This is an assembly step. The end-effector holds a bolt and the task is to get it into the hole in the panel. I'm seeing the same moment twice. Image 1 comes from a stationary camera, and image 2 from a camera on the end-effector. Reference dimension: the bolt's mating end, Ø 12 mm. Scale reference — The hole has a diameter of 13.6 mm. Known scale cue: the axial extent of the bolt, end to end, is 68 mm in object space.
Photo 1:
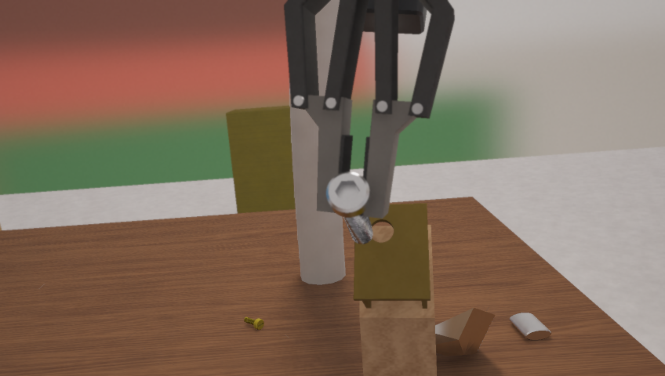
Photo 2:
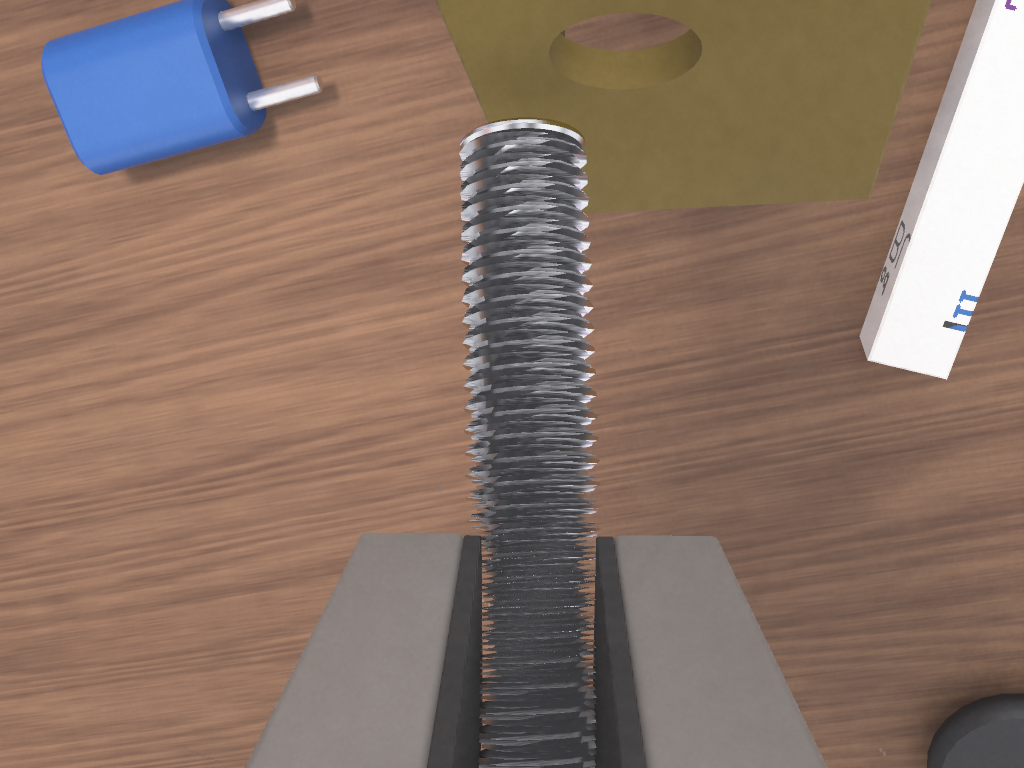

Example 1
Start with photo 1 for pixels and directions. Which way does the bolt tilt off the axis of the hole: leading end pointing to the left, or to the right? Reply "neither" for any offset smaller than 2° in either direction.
neither
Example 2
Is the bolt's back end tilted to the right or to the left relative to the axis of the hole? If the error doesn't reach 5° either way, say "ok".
ok
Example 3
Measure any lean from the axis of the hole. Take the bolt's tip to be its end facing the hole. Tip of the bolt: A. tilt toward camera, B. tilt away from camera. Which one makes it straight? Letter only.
A
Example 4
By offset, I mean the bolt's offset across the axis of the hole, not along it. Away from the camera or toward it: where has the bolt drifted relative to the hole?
Toward it
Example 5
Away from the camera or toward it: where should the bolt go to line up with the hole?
Away from it
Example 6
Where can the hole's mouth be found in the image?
(381, 230)
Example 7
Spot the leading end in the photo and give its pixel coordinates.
(362, 234)
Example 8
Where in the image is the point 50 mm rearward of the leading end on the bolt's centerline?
(352, 204)
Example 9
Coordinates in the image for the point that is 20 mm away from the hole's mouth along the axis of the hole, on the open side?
(377, 218)
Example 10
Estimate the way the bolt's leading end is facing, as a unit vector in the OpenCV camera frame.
[0.14, 0.36, 0.92]
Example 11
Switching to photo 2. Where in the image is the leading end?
(522, 140)
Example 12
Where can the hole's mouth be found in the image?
(625, 53)
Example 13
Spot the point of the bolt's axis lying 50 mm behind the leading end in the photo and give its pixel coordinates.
(539, 699)
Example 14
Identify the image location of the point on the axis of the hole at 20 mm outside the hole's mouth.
(627, 266)
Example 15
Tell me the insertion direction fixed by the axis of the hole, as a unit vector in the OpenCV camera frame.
[0.01, -0.97, 0.23]
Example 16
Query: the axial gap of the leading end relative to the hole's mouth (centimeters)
0.60 cm
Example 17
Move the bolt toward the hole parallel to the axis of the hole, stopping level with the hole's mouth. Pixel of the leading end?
(523, 81)
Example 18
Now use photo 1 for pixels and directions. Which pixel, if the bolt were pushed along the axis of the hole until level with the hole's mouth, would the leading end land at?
(363, 237)
